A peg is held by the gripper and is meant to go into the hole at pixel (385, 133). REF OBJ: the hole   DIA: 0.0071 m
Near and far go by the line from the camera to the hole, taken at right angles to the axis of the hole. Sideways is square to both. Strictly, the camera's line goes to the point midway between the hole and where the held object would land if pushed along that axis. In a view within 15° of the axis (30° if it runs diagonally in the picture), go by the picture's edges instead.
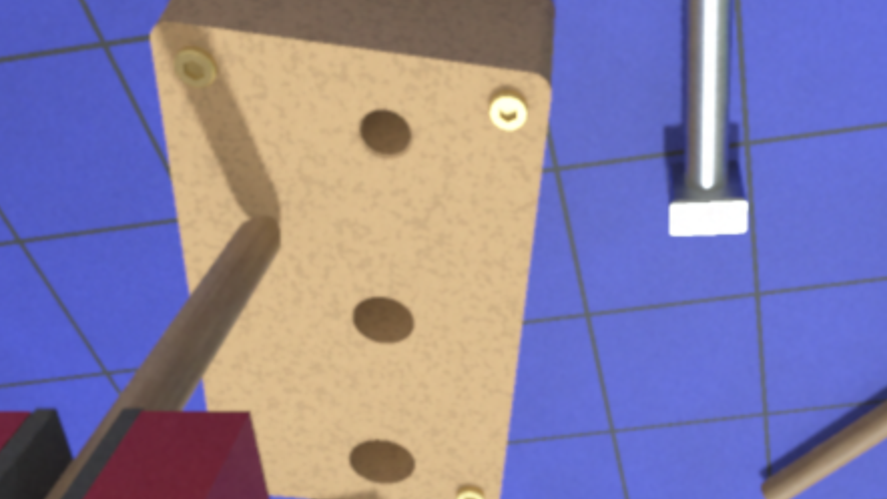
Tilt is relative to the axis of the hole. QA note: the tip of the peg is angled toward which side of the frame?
Right
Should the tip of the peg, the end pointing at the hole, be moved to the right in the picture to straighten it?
No
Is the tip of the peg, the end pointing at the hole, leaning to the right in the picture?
Yes
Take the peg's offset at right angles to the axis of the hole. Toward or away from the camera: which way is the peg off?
Away from the camera
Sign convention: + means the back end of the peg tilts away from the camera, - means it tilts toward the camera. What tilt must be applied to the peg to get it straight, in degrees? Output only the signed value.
+11
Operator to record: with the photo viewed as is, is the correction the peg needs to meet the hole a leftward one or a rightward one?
Rightward
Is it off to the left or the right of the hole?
left
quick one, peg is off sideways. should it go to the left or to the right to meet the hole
to the right
